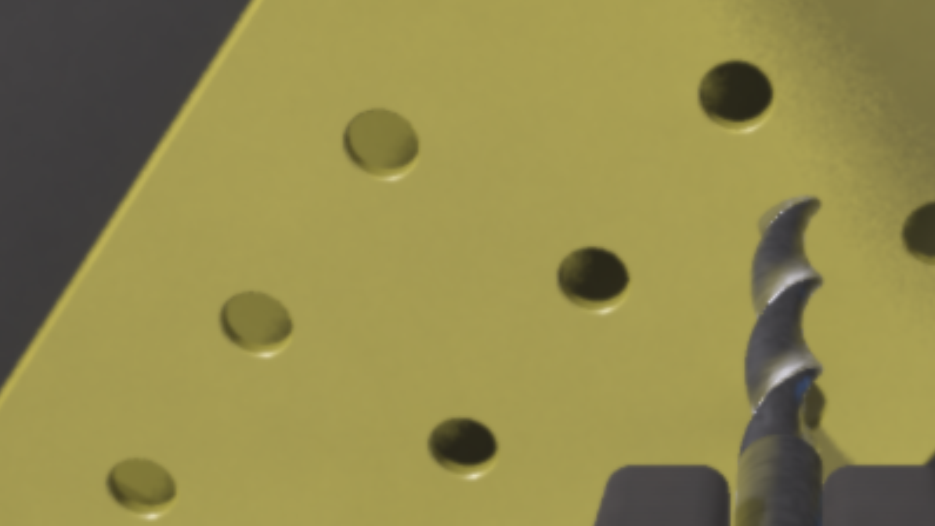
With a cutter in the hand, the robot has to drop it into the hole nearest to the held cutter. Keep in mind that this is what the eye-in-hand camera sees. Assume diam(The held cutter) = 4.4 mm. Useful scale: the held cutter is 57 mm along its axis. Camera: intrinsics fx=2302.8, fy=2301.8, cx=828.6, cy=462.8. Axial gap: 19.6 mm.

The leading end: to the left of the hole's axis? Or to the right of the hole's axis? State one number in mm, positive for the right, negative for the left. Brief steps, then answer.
Leading end at (789, 214), hole at (736, 97)
Gap along the axis ≈ 19.6 mm
Pushed straight in, it lands at (793, 92)
Its miss has a component of 56.3 px to the right
Scale that way ≈ 14.27 px/mm
Offset = 56.3 / 14.27 = 3.9 mm
=> 3.9
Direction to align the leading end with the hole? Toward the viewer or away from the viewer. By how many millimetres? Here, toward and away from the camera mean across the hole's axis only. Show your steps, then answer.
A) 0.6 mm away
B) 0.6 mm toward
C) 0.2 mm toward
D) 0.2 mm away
Leading end at (789, 214), hole at (736, 97)
Gap along the axis ≈ 19.6 mm
Pushed straight in, it lands at (793, 92)
Its miss has a component of 8.4 px toward the viewer
Scale that way ≈ 13.29 px/mm
Offset = 8.4 / 13.29 = 0.6 mm
=> A
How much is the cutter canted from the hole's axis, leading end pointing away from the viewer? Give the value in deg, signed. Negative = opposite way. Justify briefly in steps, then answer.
If it were straight, the cutter would be seen about 26° from end-on
It's seen about 24° from end-on
Its rear end leans 26 - 24 = 2° toward the viewer, so its leading end points away from the viewer
=> 2
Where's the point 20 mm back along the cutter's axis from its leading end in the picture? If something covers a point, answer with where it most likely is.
(784, 364)
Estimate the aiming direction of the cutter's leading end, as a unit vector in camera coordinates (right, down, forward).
[0.00, -0.51, 0.86]
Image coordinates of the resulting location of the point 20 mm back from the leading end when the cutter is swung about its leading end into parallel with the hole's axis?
(783, 372)
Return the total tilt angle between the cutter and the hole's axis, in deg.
1
